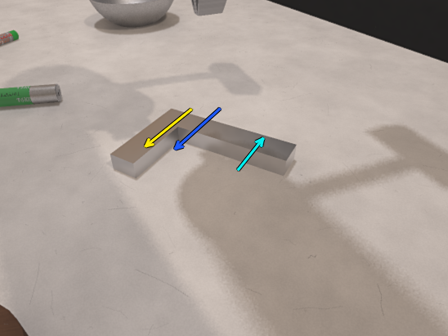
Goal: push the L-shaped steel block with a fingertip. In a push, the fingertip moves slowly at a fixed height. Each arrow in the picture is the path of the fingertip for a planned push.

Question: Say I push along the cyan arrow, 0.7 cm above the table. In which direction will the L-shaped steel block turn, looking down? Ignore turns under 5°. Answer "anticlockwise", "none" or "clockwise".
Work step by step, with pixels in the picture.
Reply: The push goes from [238, 169] to [262, 138].
In the picture, it goes mostly up.
The center of mass is at [197, 141].
The push's line passes right of the center of mass.
Pushing up, right of the center of mass, turns it counterclockwise.
Answer: anticlockwise
